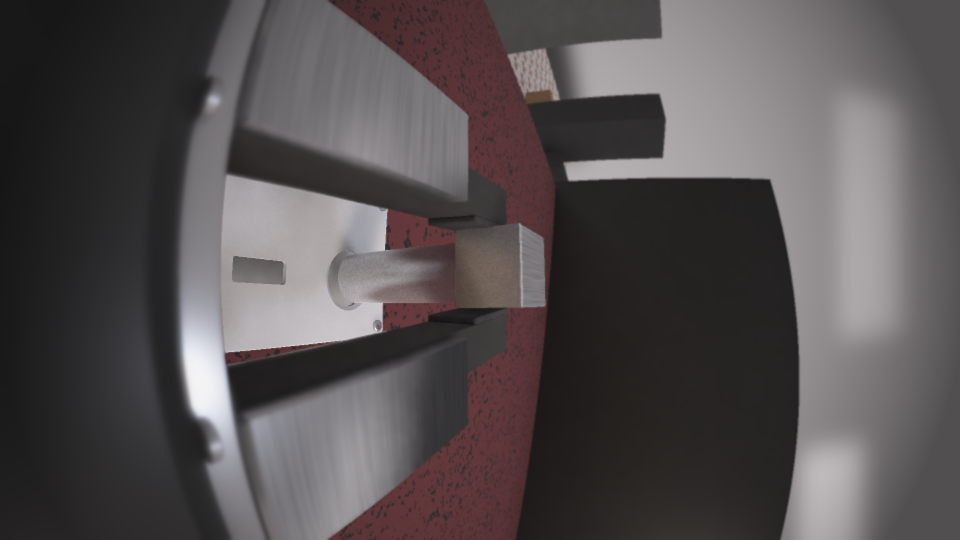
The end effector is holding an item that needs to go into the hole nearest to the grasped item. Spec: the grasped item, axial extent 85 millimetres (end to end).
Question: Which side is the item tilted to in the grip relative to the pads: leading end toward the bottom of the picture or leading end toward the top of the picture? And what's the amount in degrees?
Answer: down, 3°

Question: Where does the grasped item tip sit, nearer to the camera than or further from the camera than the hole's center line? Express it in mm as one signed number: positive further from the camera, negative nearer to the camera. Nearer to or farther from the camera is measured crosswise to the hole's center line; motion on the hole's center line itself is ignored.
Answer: -0.4

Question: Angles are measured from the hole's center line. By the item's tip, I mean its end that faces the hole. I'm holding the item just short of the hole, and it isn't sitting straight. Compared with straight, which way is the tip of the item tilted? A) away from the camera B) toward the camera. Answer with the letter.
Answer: A

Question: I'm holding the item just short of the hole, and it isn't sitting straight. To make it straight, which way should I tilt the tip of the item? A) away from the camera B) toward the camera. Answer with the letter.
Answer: B

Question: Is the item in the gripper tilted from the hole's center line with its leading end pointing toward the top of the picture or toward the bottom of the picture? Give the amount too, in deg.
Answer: down, 3°

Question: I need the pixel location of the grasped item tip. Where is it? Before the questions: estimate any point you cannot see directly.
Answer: (356, 278)

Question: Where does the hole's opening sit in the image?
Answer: (349, 278)

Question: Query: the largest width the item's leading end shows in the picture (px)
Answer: 49 px

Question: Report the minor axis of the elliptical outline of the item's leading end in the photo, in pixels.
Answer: 34 px

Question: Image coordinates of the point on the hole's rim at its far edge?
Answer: (367, 278)

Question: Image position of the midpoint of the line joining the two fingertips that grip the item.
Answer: (487, 269)

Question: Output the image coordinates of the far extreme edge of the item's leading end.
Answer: (372, 278)

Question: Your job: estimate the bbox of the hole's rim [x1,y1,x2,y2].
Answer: [329, 250, 367, 306]

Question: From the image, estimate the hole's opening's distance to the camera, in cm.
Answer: 17.2 cm

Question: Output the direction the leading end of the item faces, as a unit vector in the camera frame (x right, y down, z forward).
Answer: [-0.90, 0.05, 0.44]

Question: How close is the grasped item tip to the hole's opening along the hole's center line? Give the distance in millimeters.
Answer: 4.6 mm

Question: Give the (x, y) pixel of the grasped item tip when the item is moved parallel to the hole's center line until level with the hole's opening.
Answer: (349, 278)
